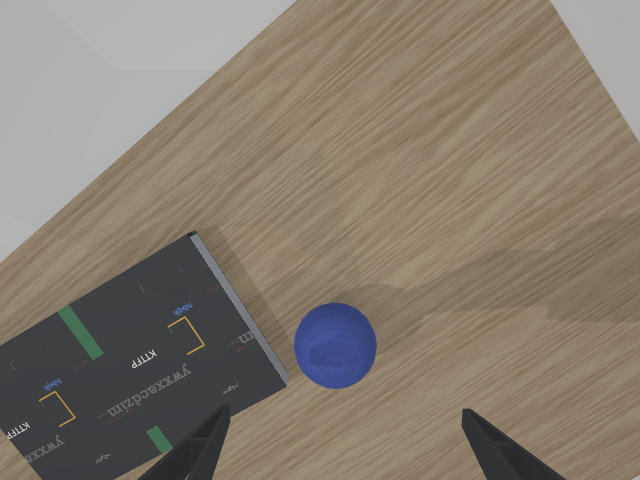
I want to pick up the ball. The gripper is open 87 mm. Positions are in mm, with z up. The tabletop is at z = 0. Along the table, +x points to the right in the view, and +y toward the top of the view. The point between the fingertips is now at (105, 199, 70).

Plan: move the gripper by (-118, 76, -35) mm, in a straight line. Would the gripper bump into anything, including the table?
No.

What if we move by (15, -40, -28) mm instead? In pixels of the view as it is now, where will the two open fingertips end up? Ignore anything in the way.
(279, 451) and (465, 454)

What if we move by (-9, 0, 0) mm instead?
(207, 413) and (439, 416)

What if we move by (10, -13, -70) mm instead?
(279, 355) and (431, 357)

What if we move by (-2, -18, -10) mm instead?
(233, 436) and (445, 440)
